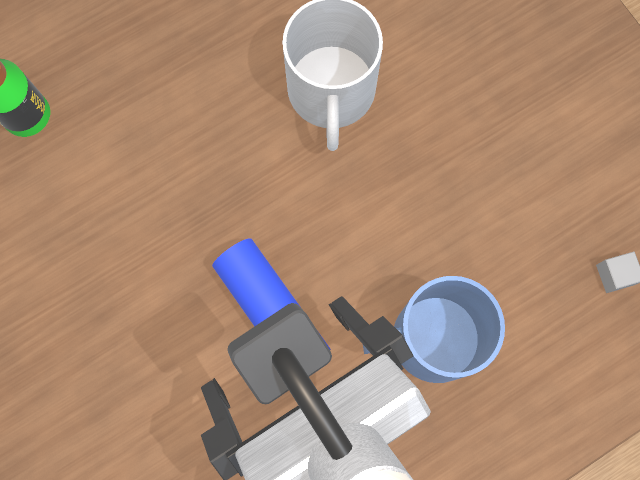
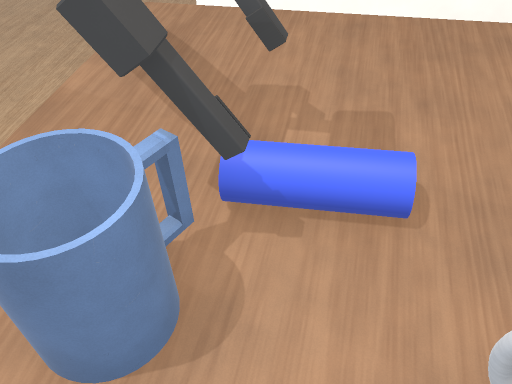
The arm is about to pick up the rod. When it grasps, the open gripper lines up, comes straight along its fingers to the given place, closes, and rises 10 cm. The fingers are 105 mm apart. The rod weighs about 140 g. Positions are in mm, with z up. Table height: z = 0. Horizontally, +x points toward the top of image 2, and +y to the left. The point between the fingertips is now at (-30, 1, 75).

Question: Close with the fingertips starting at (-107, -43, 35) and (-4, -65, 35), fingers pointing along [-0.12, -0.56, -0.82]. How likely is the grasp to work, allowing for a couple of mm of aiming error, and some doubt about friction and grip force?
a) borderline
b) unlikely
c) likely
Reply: a
